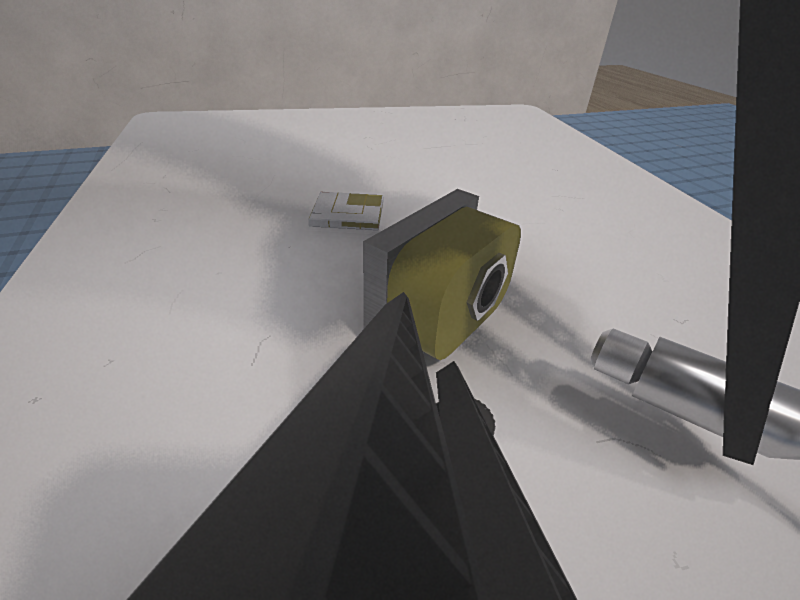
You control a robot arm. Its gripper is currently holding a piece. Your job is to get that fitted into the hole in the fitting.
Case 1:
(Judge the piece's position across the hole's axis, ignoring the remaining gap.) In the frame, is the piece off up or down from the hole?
down
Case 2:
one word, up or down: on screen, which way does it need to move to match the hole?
up
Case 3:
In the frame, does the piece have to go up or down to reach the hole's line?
It has to go up in the frame.
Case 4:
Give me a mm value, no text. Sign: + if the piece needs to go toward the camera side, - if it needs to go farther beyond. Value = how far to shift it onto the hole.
-5
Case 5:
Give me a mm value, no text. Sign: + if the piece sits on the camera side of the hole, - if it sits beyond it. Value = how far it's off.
5
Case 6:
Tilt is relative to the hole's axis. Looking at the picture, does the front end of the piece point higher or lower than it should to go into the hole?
lower
